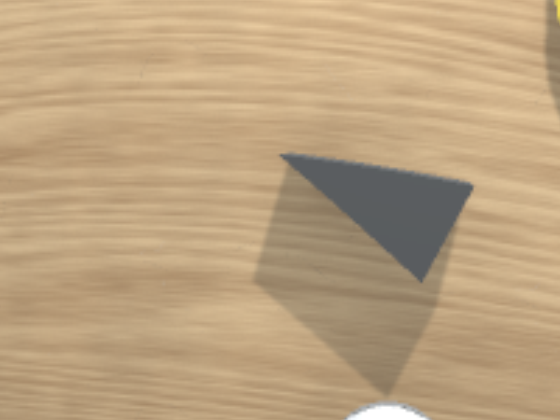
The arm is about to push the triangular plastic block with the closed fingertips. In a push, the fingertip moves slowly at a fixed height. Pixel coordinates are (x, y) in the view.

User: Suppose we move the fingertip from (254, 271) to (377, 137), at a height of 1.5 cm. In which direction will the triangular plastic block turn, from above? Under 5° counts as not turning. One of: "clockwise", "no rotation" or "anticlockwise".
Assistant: clockwise
